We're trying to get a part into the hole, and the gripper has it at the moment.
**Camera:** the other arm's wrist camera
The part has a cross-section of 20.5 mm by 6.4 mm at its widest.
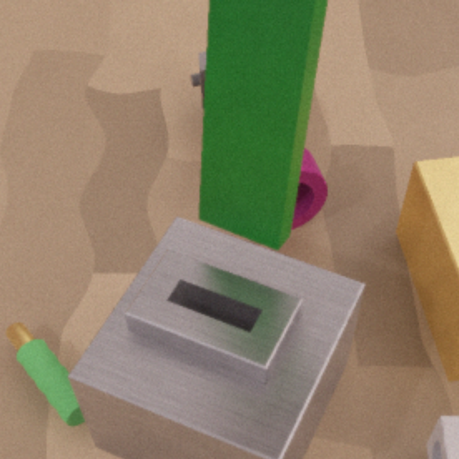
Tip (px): (244, 228)
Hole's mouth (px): (214, 305)
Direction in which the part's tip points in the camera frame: [-0.10, 0.66, 0.75]
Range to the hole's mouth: 17.0 cm
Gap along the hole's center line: 6 mm
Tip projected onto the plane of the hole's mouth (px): (244, 247)
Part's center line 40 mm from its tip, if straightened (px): (244, 78)
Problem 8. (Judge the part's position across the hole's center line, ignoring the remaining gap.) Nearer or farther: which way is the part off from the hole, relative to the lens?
Farther
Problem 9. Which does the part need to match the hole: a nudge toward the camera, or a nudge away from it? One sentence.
It needs a nudge toward the camera.
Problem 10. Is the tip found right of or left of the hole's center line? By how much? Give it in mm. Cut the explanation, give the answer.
Right, 7 mm
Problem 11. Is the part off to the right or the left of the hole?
It's off to the right.
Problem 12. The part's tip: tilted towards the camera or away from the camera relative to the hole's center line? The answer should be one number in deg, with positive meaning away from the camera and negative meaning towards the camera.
-12
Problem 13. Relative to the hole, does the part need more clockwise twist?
No.
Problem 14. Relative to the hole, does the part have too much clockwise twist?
Yes.
